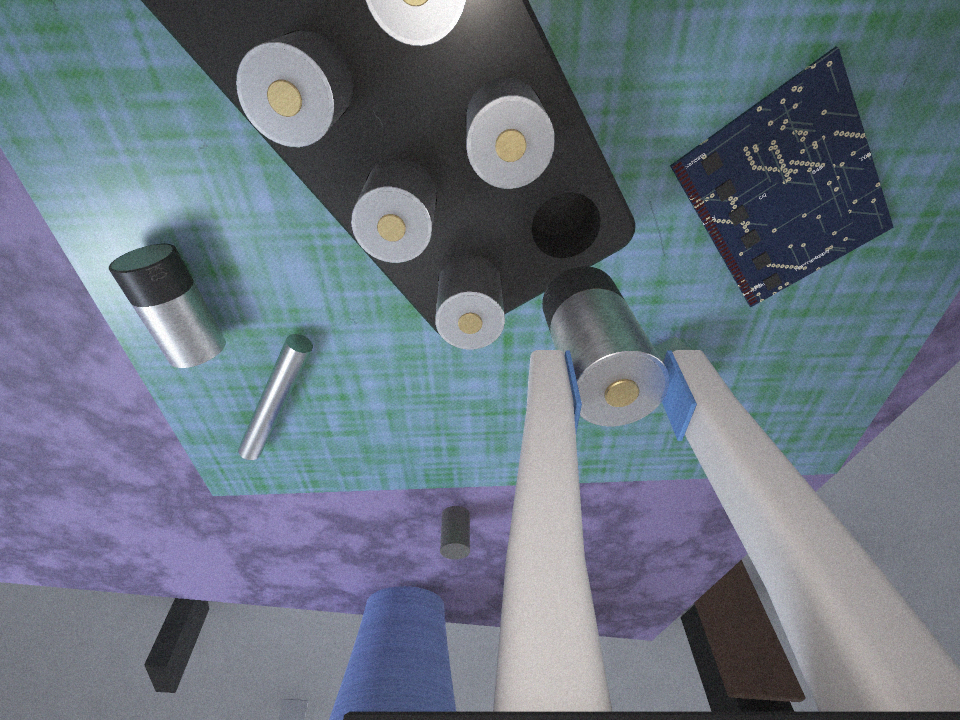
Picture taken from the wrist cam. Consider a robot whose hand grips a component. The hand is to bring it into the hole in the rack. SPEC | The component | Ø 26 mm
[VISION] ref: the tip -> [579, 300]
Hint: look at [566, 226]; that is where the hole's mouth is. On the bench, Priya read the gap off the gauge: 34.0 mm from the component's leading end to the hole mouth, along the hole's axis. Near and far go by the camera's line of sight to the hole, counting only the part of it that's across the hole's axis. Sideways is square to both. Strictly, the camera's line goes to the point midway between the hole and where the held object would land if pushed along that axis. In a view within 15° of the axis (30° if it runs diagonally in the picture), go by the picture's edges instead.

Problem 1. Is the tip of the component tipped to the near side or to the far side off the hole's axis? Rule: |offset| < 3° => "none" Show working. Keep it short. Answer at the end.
Tip at [579, 300]
50 mm back along its center line: [621, 391]
If it were straight, that would be at [612, 398]
The difference has a component of 3.6 px to the near side
At about 2.66 px/mm, that's 3.6 / 2.66 = 1.4 mm
Its back end leans asin(1.4 / 50) = 2° that way, so its tip points to the far side
Answer: none
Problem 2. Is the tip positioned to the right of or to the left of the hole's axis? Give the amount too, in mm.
left, 4.5 mm
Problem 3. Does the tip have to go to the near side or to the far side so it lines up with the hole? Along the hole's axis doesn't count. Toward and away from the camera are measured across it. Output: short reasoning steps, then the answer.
Tip at [579, 300], hole at [566, 226]
Gap along the axis ≈ 34.0 mm
Pushed straight in, it lands at [564, 255]
Its miss has a component of 26.0 px to the far side
Scale that way ≈ 2.28 px/mm
Offset = 26.0 / 2.28 = 11.4 mm
Answer: near side
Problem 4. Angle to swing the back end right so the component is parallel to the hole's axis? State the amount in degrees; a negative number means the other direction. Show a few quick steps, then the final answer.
Tip at [579, 300]
50 mm back along its center line: [621, 391]
If it were straight, that would be at [612, 398]
The difference has a component of 10.3 px right
At about 3.85 px/mm, that's 10.3 / 3.85 = 2.7 mm
Its back end leans asin(2.7 / 50) = 3° that way, so its tip points left
Answer: -3
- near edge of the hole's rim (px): [555, 195]
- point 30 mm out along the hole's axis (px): [580, 263]
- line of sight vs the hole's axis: 26°
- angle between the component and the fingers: 5°
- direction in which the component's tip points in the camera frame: [-0.06, -0.59, 0.81]
